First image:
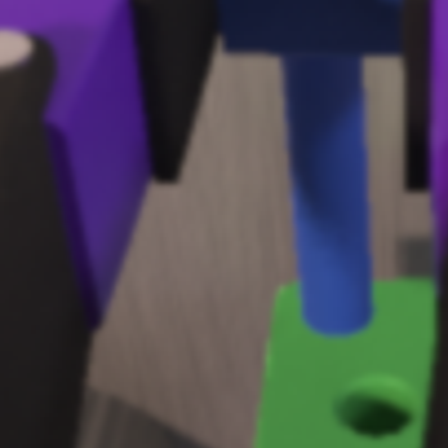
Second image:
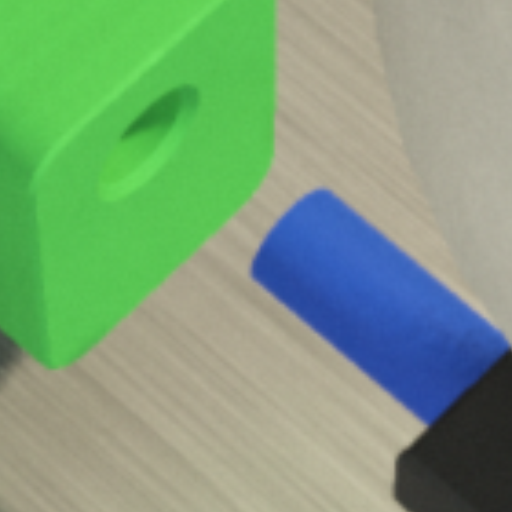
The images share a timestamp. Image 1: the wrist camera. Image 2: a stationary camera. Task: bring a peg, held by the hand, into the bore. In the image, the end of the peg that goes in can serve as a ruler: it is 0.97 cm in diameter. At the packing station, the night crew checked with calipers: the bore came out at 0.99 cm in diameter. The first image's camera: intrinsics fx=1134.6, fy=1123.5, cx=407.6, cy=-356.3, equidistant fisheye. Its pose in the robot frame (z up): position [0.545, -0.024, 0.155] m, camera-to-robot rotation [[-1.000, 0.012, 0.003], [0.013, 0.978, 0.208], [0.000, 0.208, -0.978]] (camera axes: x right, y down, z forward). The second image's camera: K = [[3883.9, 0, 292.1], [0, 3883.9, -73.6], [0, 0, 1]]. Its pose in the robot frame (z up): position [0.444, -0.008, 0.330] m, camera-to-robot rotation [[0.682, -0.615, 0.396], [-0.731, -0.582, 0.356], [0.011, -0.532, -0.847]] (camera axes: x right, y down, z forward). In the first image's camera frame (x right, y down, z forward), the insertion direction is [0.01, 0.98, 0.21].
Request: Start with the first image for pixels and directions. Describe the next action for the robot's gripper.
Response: Move the peg 4 mm right and 9 mm toward the camera. Then push it straight in.
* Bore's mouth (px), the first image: (376, 406)
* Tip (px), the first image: (338, 312)
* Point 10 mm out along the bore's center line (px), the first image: (374, 360)
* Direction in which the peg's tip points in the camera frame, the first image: [0.01, 0.98, 0.21]
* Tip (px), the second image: (290, 234)
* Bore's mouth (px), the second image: (148, 143)
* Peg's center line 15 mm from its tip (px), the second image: (425, 346)
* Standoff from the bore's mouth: 11 mm
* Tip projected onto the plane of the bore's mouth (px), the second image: (192, 152)
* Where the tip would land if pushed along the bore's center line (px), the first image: (341, 363)
